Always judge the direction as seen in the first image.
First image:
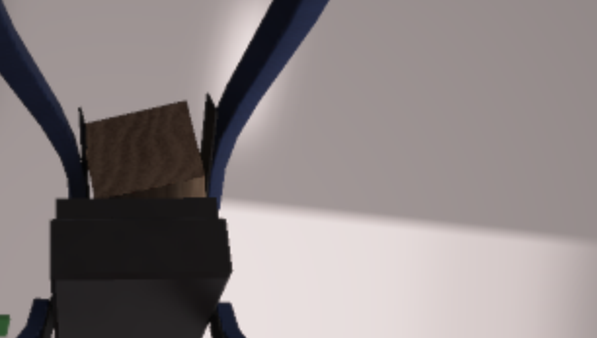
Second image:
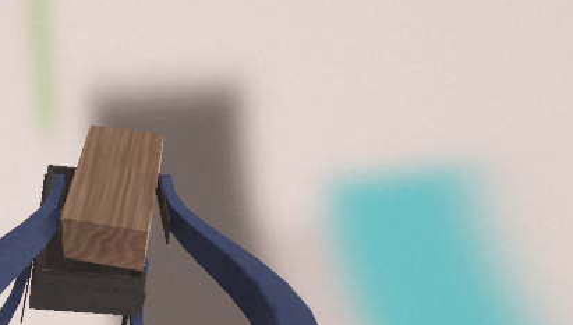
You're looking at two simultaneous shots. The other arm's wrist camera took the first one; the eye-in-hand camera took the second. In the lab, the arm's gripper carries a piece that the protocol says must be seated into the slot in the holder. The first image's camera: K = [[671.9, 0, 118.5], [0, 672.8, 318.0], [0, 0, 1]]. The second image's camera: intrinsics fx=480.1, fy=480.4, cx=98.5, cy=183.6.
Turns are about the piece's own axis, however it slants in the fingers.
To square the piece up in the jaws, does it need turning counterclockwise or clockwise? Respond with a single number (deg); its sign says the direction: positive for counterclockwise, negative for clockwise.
-11
